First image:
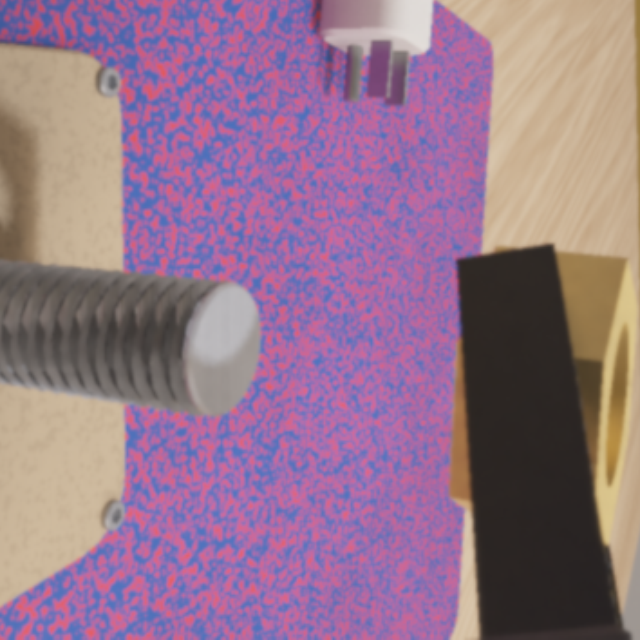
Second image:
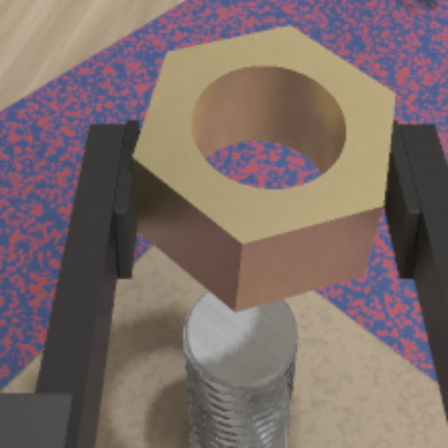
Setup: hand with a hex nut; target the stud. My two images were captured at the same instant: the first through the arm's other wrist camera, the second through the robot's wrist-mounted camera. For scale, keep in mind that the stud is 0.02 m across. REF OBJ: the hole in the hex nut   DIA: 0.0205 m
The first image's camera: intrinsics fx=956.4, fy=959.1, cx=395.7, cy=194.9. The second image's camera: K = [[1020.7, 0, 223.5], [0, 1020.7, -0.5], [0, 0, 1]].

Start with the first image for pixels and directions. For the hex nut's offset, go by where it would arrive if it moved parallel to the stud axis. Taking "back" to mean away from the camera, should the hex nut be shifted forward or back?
forward

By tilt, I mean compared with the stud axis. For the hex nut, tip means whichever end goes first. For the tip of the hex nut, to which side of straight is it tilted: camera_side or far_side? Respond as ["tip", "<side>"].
["tip", "camera_side"]

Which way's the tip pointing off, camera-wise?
Toward the camera.
